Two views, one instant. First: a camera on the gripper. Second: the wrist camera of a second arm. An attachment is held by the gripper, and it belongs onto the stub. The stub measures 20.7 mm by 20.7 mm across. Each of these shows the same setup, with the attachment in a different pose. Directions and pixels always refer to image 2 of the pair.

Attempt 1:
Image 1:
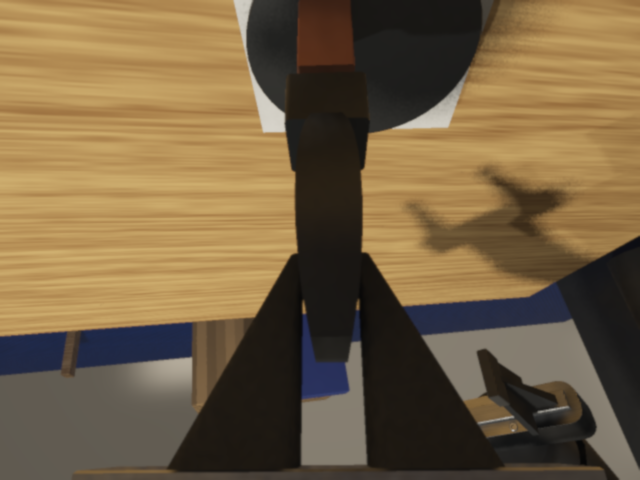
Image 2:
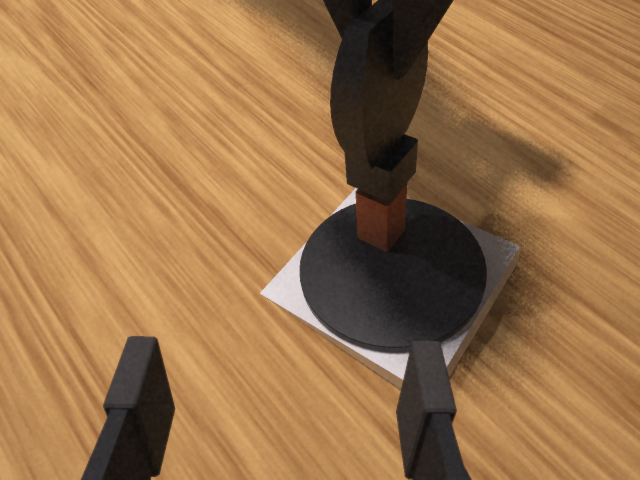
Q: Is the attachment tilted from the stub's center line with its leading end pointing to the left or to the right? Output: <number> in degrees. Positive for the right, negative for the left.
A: 0
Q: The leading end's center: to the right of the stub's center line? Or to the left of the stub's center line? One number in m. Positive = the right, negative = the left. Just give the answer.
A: 0.0000
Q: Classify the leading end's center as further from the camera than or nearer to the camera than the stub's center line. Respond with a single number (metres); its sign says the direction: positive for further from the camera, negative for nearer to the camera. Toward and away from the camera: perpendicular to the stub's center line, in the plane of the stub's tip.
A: 0.0000
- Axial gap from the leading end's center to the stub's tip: 0.0075 m

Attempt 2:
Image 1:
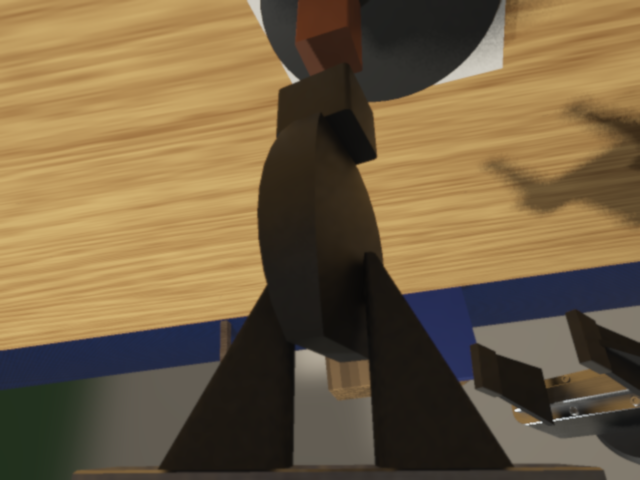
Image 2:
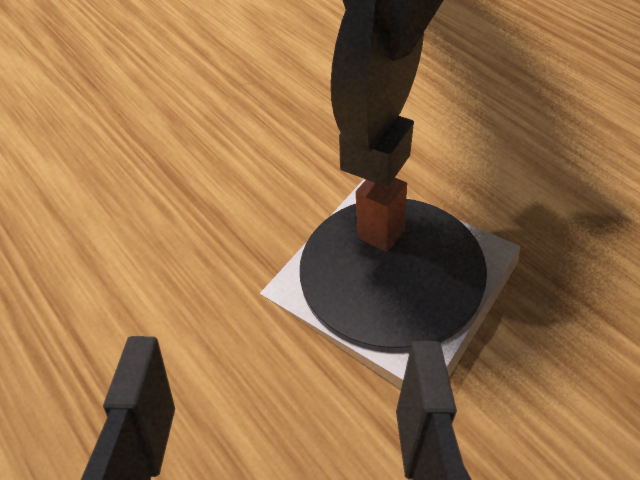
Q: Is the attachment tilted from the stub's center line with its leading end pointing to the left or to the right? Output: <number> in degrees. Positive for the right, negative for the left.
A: -2
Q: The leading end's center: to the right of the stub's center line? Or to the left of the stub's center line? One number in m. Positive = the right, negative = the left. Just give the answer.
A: -0.0030
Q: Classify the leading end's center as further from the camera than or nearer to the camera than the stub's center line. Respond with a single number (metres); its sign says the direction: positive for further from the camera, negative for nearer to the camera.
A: -0.0016
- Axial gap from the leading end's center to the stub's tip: 0.0198 m

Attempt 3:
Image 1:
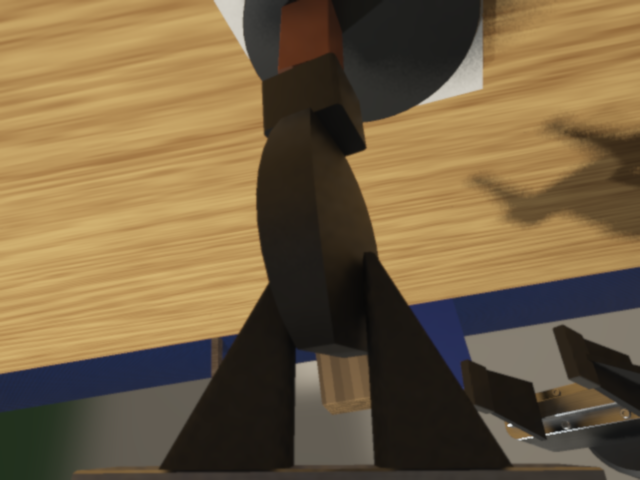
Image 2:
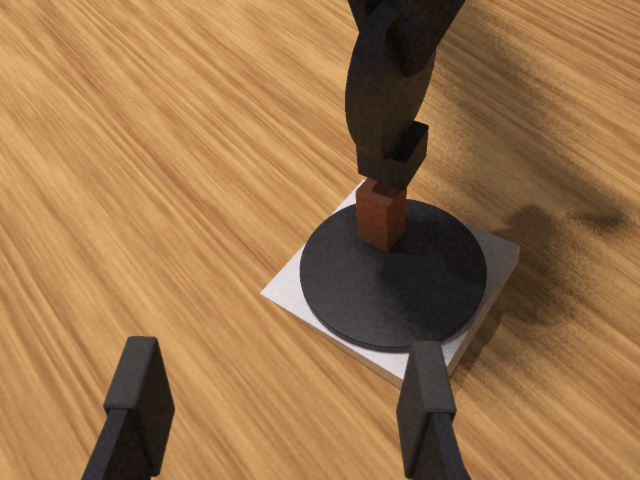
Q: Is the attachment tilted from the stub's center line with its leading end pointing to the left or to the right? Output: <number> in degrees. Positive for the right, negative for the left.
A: 1
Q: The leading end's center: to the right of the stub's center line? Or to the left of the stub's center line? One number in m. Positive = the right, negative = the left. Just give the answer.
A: 0.0055
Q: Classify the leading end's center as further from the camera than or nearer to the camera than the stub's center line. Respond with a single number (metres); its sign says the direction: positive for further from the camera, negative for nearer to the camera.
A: 0.0044
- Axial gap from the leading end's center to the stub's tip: 0.0126 m

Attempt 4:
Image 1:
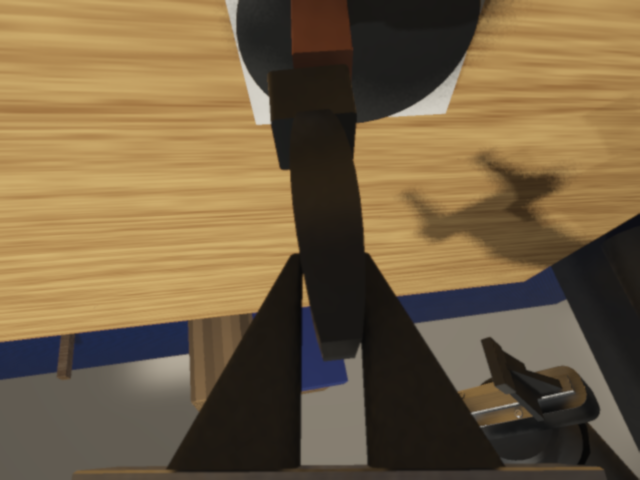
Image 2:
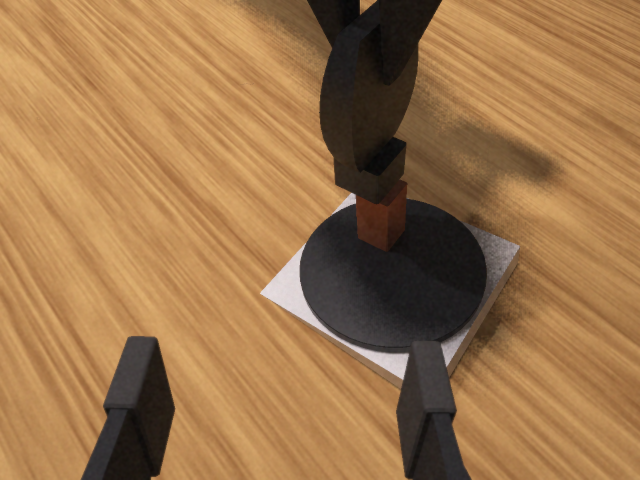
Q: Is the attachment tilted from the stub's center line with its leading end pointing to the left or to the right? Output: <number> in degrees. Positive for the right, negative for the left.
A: -2
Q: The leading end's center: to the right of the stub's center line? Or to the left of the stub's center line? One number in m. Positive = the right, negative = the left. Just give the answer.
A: -0.0062
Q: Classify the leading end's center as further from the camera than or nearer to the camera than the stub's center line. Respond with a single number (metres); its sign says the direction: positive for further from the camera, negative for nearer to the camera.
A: 0.0002
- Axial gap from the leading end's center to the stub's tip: 0.0068 m
